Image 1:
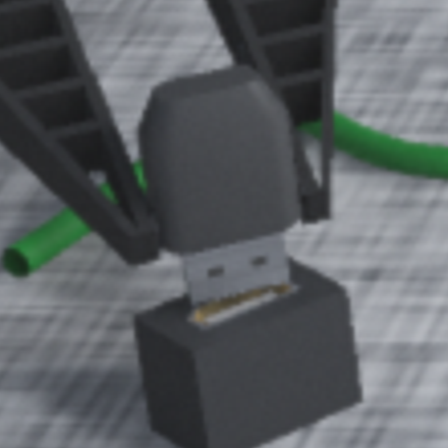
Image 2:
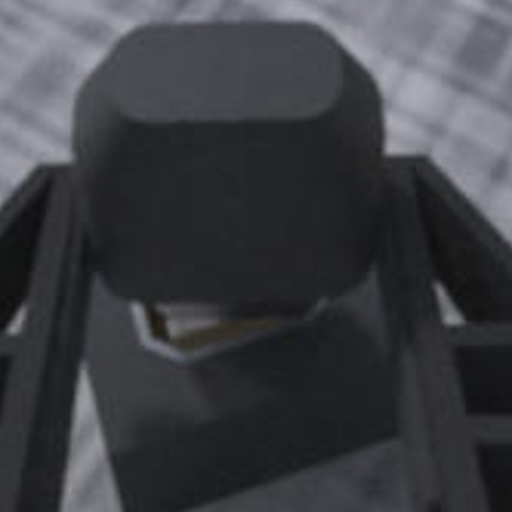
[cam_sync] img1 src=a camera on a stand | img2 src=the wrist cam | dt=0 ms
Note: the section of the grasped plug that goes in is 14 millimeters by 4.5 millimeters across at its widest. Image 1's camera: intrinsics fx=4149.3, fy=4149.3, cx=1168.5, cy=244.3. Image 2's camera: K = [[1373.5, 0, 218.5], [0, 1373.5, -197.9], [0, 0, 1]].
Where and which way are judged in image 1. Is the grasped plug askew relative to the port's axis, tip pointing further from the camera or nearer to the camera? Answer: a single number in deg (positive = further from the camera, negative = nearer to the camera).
0.0
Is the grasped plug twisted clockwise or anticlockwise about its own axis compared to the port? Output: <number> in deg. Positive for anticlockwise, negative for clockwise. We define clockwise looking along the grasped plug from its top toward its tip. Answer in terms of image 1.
-17.2
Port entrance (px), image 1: (240,301)
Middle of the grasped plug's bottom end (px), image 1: (237,287)
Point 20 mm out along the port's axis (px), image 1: (220,173)
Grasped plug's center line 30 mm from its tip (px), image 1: (206,93)
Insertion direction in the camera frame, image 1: [0.03, 0.89, 0.46]
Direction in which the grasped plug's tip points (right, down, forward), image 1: [0.03, 0.89, 0.46]
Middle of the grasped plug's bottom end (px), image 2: (237,293)
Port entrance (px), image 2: (236,303)
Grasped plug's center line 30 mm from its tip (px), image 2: (226,83)
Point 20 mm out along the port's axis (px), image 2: (230,177)
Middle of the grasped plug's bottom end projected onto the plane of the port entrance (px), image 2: (237,305)
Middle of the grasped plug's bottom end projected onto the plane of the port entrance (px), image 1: (239,301)
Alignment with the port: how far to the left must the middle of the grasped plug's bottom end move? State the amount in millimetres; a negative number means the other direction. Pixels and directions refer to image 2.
0
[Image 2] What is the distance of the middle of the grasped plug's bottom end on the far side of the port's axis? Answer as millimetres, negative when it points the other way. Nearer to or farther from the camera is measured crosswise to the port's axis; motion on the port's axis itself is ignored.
0
